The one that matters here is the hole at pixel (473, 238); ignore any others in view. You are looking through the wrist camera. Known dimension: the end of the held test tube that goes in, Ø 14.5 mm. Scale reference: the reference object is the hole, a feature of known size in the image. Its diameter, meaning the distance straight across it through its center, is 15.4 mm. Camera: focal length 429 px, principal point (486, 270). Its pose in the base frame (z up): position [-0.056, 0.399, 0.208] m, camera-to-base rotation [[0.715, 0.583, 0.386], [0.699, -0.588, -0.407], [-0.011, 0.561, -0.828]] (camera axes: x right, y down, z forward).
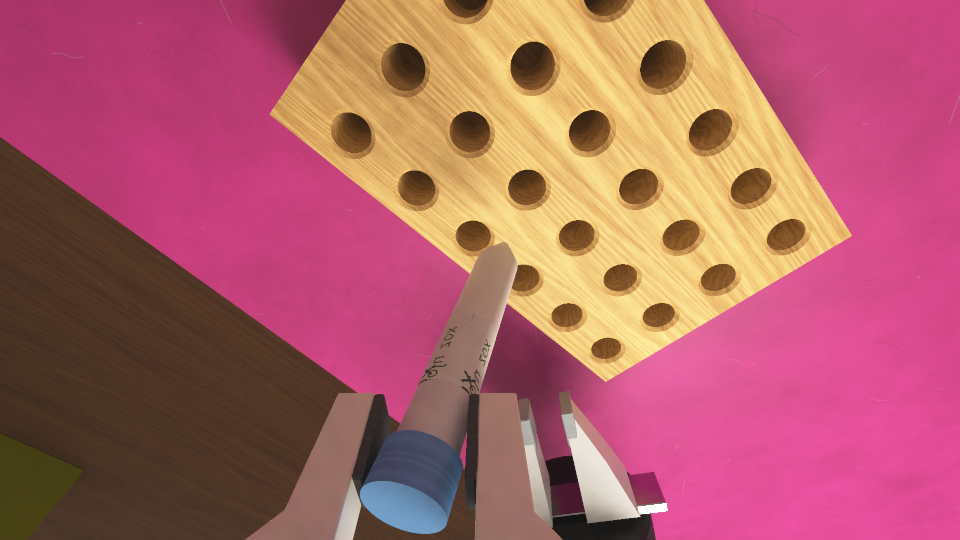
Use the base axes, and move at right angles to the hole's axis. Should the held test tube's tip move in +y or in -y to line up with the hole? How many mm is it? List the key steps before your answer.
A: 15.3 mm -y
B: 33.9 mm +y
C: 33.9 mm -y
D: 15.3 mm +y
Move right ≈ -12.6 mm, along [0.72, 0.69, 0.00]
Move away from the camera ≈ 9.2 mm, along [0.69, -0.72, 0.00]
y: -12.6 × 0.69 + 9.2 × -0.72 = -15.3 mm
Final answer: A
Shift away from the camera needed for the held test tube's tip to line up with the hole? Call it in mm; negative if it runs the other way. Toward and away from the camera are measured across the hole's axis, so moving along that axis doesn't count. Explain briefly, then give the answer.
Tip at (504, 246), hole at (473, 238)
Gap along the axis ≈ 21.6 mm
Pushed straight in, it lands at (503, 219)
Its miss has a component of 19.0 px towards the camera
Scale that way ≈ 2.07 px/mm
Offset = 19.0 / 2.07 = 9.2 mm
Final answer: +9.2
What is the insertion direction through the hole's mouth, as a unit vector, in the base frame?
[0.00, 0.00, -1.00]
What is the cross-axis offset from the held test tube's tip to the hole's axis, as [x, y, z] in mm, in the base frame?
[-2.8, -15.3, 0.0]
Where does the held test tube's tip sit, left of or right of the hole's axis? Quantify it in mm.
12.6 mm right
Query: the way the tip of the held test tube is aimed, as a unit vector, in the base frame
[0.16, 0.14, -0.98]
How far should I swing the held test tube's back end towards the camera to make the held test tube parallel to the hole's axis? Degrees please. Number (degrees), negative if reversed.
0
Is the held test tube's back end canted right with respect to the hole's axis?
No
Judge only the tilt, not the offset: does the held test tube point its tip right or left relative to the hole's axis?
Right
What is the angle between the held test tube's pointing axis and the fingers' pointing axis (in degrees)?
12
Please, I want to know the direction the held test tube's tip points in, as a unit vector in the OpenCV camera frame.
[0.22, -0.54, 0.81]
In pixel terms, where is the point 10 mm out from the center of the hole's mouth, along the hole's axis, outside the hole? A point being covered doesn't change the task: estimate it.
(472, 250)
